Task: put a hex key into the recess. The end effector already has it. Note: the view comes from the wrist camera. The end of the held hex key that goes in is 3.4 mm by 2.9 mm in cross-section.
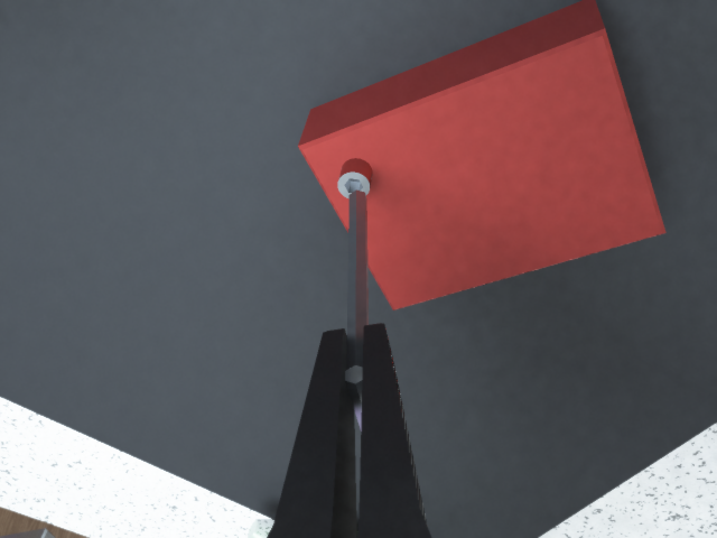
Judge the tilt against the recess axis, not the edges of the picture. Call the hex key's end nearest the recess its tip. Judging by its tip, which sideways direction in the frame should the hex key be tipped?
Right
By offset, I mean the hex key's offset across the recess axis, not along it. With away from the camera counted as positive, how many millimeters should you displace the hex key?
2.3 mm
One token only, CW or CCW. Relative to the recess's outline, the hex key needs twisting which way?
CCW
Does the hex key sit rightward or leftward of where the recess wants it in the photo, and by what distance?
Rightward, 1.2 mm
